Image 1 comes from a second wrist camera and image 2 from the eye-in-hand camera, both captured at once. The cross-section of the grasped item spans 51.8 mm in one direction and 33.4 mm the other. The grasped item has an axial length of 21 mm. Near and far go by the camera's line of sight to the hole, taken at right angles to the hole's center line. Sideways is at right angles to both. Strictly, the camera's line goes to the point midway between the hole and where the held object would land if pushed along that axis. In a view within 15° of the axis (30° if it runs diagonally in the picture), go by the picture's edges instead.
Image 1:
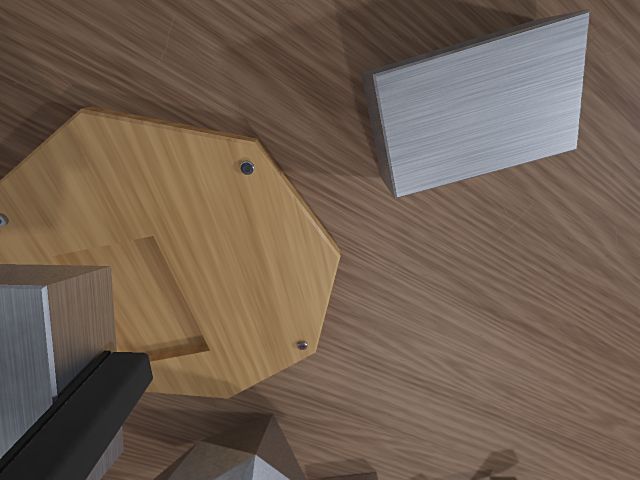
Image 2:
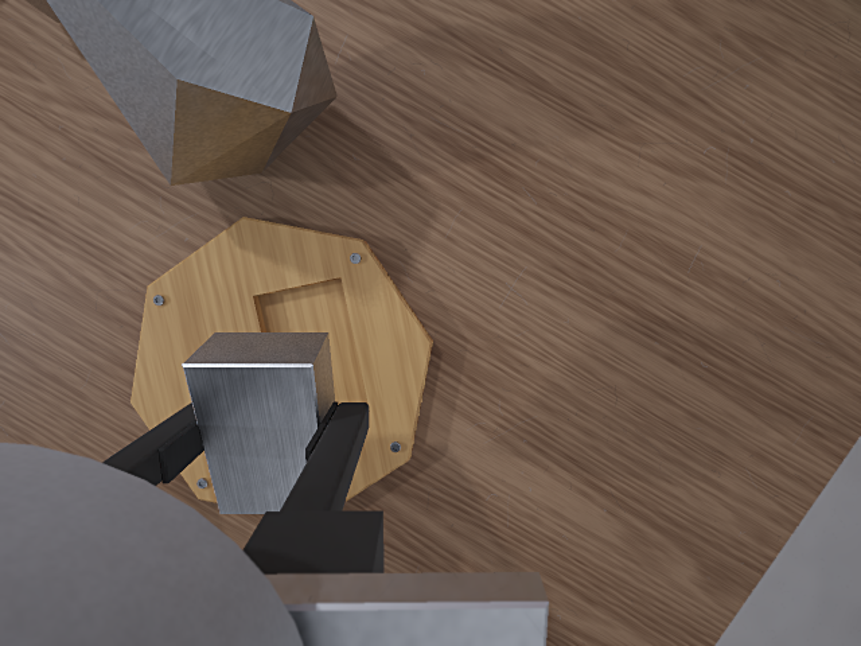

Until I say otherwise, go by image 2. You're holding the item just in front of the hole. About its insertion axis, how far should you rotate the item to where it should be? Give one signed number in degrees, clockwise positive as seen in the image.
-12°
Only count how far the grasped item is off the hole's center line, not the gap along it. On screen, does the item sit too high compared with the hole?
No
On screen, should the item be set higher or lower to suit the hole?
higher
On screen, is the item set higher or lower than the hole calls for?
lower
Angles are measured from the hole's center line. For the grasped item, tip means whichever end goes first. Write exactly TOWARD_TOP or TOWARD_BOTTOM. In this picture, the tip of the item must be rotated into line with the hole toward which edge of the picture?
TOWARD_BOTTOM
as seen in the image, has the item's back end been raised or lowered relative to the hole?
it's been lowered.
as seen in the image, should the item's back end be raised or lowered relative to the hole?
it should be raised.
